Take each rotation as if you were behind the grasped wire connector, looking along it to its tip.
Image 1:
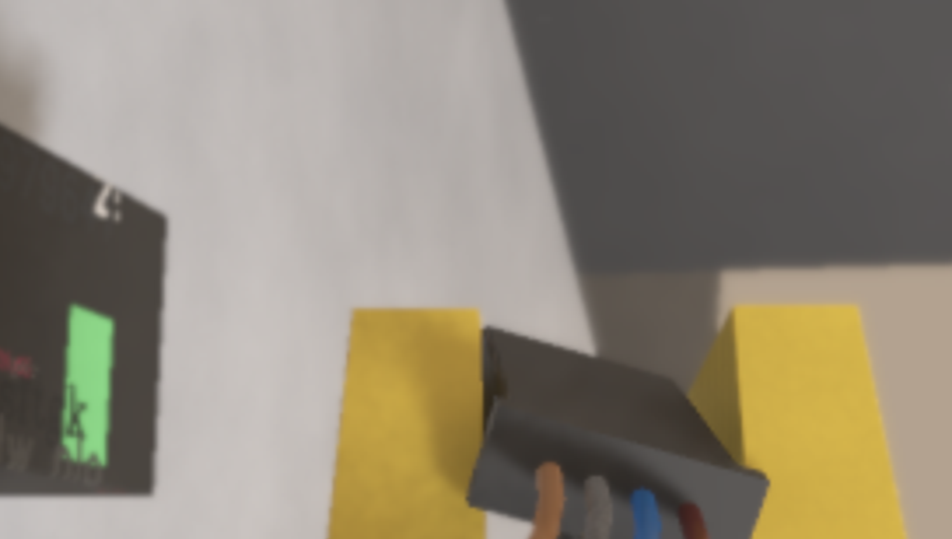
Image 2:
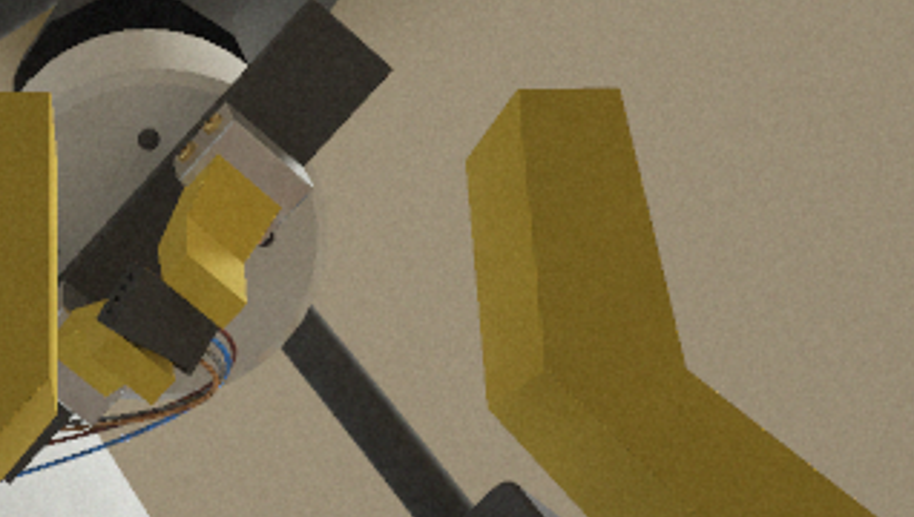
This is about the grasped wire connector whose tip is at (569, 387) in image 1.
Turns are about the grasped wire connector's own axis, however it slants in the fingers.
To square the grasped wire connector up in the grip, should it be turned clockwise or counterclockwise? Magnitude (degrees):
counterclockwise, 16.6°
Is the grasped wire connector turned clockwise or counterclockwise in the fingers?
clockwise
